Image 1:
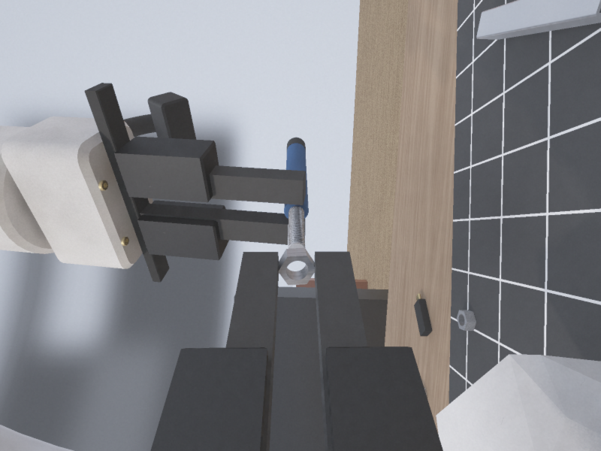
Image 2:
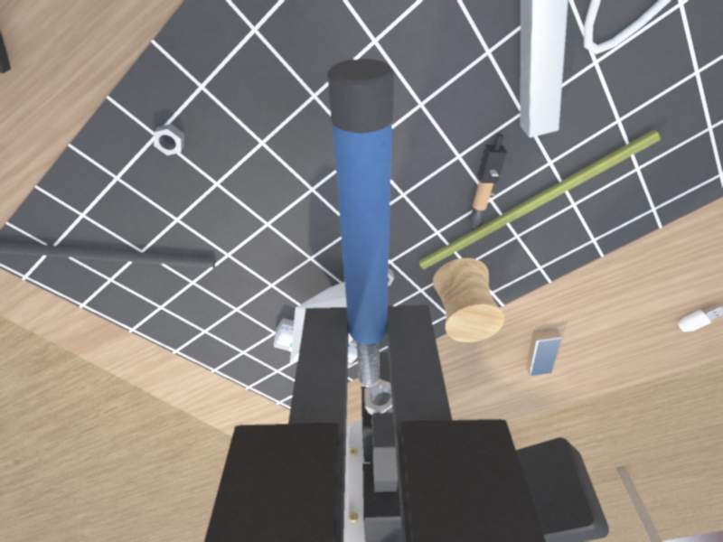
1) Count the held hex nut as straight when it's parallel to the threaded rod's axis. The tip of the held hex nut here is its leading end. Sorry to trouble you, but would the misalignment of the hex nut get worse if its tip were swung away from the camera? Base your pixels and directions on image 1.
Yes
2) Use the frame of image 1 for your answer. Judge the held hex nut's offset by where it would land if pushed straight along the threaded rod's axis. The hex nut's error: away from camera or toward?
Toward the camera.
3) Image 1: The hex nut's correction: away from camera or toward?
Away from the camera.
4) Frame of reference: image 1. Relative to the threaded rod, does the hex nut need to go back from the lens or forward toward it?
Back from the lens, 4.3 mm.
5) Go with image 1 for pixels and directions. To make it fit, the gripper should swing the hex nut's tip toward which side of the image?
Right
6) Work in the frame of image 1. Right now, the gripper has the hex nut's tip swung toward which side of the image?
Left
